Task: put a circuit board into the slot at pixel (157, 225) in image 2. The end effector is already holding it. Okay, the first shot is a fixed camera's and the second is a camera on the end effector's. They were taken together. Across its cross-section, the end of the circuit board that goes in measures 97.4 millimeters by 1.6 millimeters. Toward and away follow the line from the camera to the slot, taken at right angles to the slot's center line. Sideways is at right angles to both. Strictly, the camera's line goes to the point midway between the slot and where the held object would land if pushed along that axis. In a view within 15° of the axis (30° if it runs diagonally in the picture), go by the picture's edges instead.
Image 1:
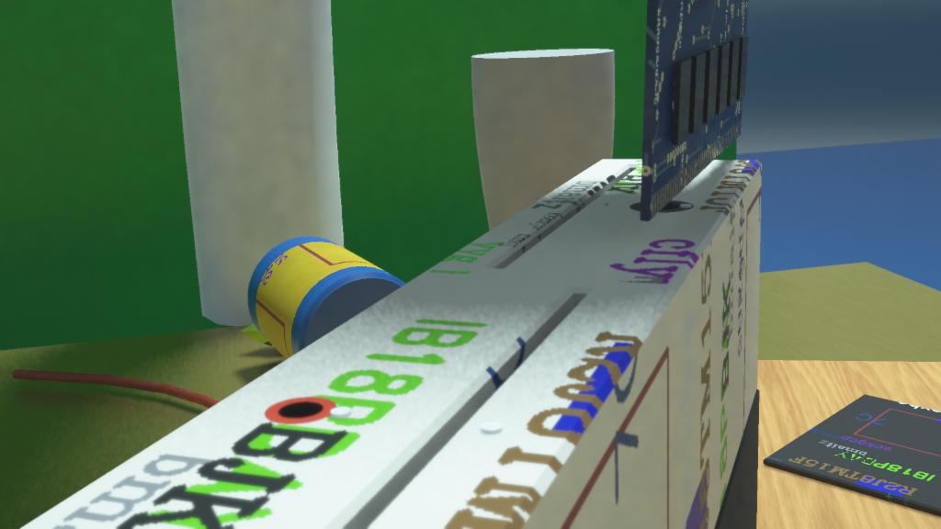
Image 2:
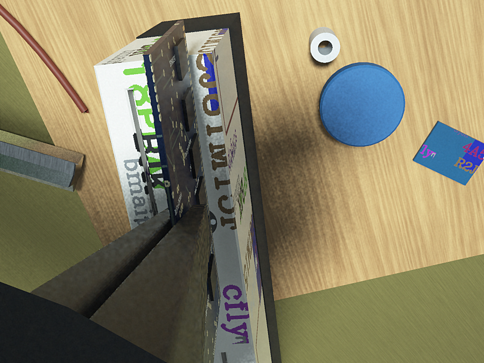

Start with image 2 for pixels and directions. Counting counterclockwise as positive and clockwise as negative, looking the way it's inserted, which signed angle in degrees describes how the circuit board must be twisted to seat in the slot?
2°
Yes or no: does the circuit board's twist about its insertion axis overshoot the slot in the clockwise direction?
Yes
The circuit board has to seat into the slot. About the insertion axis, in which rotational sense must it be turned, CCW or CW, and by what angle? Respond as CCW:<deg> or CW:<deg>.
CCW:2
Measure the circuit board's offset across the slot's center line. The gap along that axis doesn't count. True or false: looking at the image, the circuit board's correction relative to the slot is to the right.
False
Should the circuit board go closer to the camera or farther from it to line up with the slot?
Farther
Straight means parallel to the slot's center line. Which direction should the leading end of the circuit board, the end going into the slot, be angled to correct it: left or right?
right
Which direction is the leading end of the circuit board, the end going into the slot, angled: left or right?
left
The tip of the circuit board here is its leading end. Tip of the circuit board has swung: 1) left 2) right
1
